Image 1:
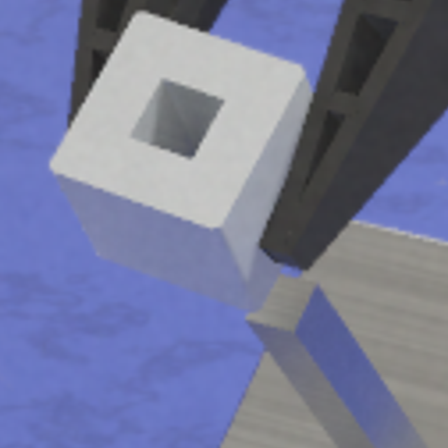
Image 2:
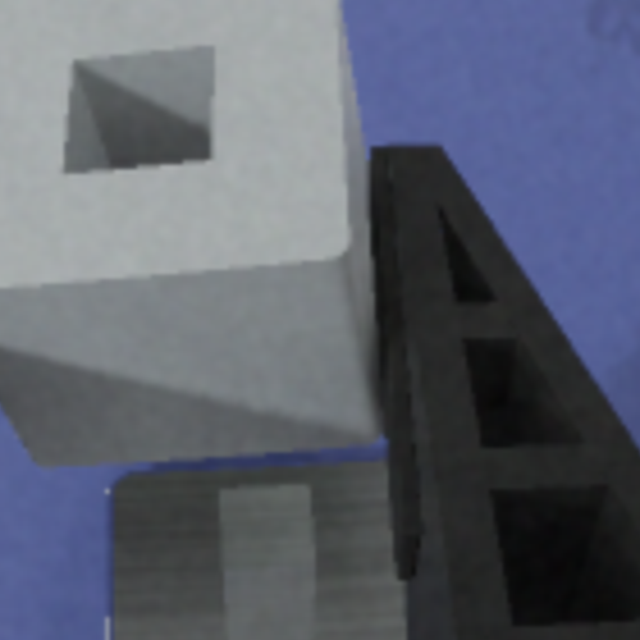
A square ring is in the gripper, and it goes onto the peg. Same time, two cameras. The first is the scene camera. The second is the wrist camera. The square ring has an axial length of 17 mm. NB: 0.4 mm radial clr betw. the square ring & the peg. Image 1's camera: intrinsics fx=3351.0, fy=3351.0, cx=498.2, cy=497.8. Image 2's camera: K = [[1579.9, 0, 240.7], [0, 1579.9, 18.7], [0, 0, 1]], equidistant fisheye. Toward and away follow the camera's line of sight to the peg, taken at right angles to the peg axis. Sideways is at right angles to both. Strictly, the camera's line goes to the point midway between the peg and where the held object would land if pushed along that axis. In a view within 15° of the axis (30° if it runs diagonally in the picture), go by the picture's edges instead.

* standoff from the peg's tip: 23.8 mm
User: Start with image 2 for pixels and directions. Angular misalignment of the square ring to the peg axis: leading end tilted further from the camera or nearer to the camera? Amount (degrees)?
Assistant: further, 0.9°
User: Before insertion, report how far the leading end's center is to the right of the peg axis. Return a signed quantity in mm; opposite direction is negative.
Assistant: -3.0
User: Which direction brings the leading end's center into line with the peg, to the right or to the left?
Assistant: right
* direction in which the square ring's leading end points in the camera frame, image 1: [0.15, 0.40, 0.90]
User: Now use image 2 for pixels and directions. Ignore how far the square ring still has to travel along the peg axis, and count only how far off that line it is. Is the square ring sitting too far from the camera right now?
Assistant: Yes
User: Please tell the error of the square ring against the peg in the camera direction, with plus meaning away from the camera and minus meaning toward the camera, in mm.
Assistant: +1.9 mm
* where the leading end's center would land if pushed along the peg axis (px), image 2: (220, 503)
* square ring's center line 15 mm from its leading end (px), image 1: (183, 131)
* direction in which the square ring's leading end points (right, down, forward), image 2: [0.16, 0.67, 0.72]
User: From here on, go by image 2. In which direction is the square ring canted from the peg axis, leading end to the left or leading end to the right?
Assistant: right
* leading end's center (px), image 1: (218, 208)
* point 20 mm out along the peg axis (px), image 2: (264, 372)
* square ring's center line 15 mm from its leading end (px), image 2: (150, 140)
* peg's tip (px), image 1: (280, 301)
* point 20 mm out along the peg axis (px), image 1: (213, 204)
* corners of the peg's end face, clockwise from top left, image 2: (218, 488), (309, 484), (315, 565), (222, 570)
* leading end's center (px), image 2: (206, 309)
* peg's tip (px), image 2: (266, 526)
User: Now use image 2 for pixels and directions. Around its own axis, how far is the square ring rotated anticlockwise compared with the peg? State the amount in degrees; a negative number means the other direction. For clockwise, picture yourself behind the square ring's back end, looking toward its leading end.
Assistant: -2.7
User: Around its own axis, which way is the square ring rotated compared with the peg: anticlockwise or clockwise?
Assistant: clockwise
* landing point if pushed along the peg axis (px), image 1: (298, 322)
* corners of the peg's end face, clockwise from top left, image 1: (267, 270), (317, 282), (294, 332), (244, 319)
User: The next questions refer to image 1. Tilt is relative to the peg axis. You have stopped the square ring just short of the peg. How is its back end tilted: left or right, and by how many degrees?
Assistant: Right, 5.4°
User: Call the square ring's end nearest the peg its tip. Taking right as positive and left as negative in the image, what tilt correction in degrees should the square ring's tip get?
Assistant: 5.4°
